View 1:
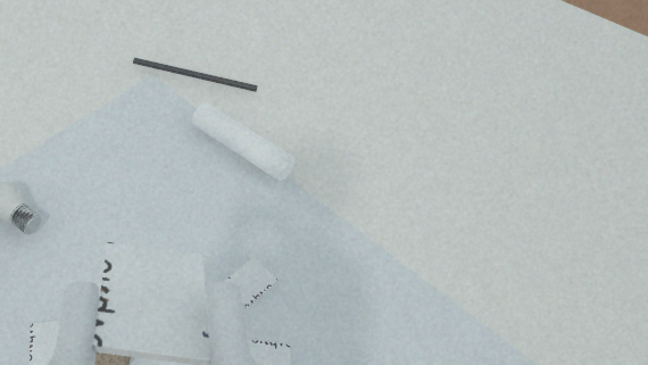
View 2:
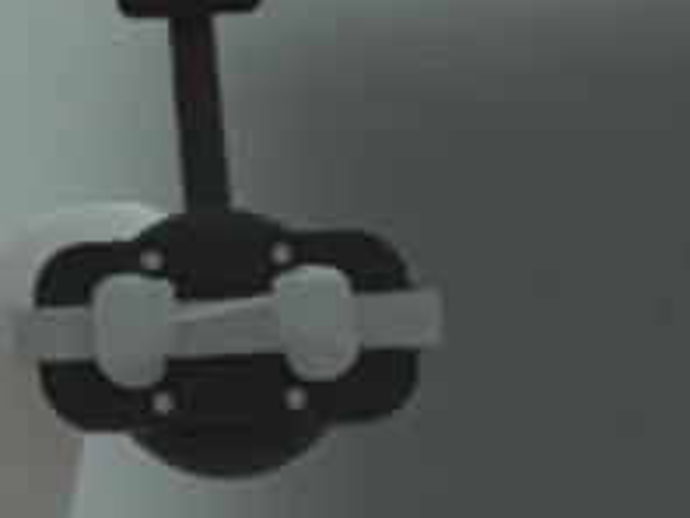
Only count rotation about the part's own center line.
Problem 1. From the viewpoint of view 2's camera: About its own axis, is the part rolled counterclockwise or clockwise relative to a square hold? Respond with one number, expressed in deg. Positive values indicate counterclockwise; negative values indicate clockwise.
8
